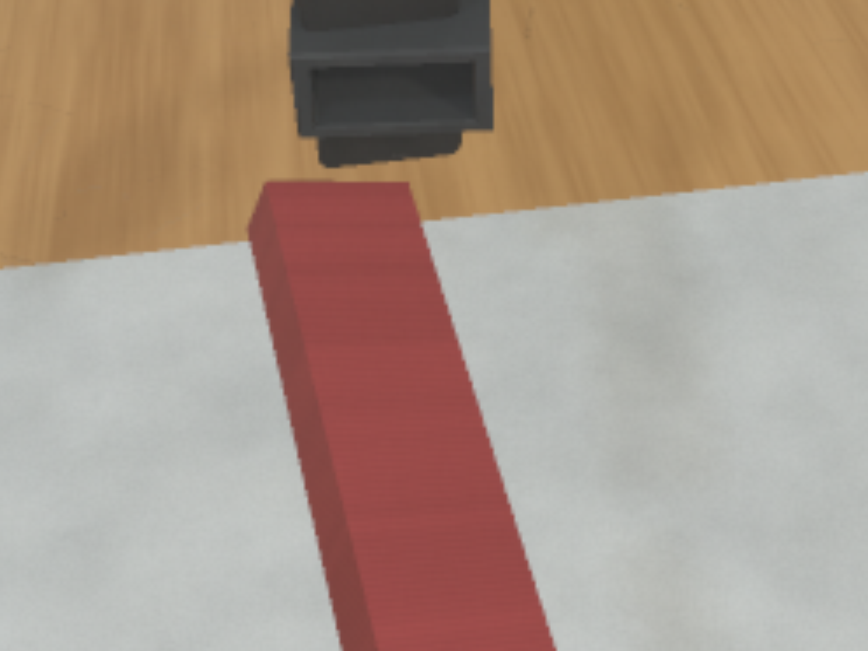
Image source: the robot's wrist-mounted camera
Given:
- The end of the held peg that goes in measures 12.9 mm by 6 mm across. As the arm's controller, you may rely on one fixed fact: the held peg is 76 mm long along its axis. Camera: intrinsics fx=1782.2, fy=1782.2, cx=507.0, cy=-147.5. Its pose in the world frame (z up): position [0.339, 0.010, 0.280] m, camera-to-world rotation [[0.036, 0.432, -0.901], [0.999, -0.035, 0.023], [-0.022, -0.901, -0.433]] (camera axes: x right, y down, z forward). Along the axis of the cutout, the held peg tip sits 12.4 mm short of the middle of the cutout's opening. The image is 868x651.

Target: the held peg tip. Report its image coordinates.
[326, 197]
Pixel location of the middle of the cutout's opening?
[393, 96]
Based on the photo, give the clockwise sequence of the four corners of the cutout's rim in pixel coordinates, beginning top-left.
[309, 70], [472, 64], [474, 121], [316, 127]
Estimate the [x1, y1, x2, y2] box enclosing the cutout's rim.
[309, 64, 474, 127]
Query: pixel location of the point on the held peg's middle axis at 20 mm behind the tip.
[379, 395]
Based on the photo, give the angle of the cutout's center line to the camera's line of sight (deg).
47.8
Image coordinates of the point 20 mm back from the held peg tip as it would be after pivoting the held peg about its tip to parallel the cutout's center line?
[316, 401]
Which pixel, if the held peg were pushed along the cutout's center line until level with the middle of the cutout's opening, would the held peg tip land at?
[331, 90]
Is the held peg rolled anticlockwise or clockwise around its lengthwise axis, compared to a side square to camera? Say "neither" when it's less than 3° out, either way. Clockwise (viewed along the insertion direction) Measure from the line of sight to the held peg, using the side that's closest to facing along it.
clockwise
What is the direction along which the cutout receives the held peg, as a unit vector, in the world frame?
[-0.97, 0.00, 0.25]
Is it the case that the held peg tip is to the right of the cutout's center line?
no
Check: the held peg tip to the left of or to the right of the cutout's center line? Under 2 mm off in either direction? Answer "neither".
left
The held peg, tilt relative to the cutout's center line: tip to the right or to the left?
left
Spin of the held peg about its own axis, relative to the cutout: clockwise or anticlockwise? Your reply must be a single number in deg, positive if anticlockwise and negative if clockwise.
-20.9
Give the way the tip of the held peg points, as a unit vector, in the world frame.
[-0.93, -0.24, 0.27]
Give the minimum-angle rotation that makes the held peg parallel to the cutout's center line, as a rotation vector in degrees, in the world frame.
[-4, -1, -14]
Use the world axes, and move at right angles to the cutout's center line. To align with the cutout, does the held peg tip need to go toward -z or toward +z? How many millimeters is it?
1 mm -z
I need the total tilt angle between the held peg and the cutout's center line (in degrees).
14.1
